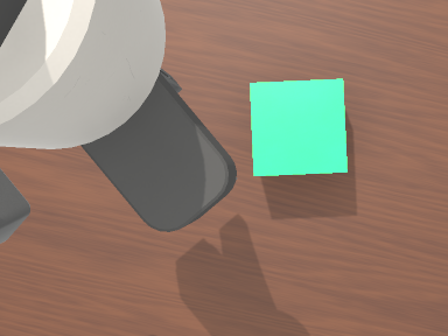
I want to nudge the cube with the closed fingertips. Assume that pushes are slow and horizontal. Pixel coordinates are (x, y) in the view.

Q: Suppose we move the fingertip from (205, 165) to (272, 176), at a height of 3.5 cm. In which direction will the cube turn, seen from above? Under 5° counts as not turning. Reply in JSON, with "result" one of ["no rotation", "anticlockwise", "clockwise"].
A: {"result": "anticlockwise"}

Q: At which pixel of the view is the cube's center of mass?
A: (298, 129)

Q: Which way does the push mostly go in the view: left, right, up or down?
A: right
